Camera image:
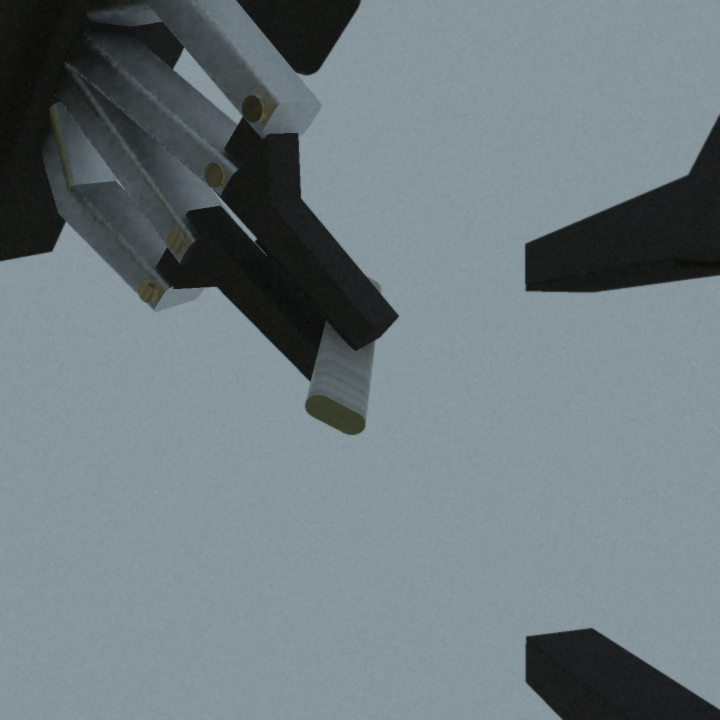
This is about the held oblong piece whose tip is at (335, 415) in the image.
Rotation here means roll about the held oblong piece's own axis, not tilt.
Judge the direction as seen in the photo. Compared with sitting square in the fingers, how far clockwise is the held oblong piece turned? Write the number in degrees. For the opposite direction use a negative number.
-4

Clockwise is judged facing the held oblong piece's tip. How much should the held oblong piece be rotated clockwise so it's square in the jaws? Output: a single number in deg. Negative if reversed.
+4

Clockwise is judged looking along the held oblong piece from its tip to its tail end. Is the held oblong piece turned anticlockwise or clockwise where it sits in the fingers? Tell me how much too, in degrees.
4 degrees anticlockwise
